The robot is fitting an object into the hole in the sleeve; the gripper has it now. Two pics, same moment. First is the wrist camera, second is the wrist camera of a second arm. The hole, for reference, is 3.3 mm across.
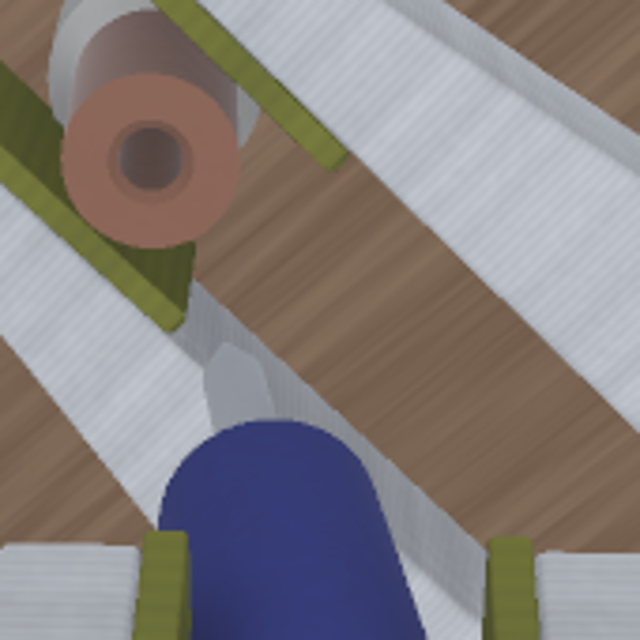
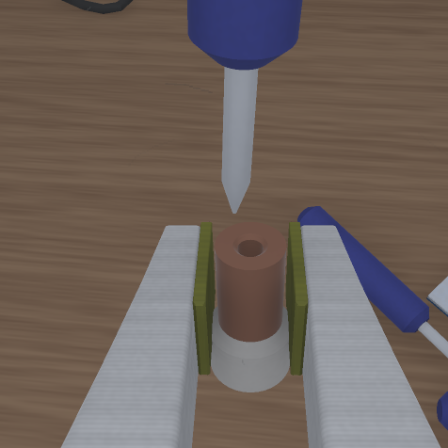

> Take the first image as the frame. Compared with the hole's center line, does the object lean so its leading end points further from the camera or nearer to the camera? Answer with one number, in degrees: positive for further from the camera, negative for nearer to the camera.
0

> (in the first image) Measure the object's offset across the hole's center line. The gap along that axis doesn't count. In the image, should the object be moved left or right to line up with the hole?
Left

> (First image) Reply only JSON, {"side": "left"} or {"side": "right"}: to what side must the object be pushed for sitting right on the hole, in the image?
{"side": "left"}

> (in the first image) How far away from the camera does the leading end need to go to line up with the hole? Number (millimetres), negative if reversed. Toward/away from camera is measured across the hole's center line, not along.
-5.7

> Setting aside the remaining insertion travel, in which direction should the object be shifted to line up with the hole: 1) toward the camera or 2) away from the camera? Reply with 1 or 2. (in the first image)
1

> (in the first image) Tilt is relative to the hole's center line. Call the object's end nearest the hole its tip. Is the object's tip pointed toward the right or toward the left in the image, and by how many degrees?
Toward the left, 5°
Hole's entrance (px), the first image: (150, 162)
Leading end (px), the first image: (225, 346)
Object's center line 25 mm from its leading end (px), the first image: (283, 577)
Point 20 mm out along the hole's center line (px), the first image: (142, 297)
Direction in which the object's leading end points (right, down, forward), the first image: [-0.13, -0.48, 0.87]
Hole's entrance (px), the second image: (250, 245)
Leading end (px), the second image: (234, 212)
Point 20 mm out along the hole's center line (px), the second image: (250, 100)
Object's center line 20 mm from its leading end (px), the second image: (243, 30)
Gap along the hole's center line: 10.6 mm
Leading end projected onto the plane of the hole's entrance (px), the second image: (236, 283)
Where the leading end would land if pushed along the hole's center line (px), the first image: (223, 273)
